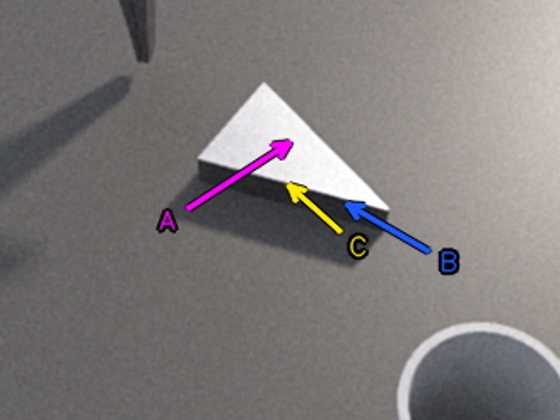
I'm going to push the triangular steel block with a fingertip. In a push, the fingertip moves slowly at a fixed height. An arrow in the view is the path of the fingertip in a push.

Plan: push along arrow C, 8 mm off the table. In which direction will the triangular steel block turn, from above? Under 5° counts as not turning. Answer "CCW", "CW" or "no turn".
CCW
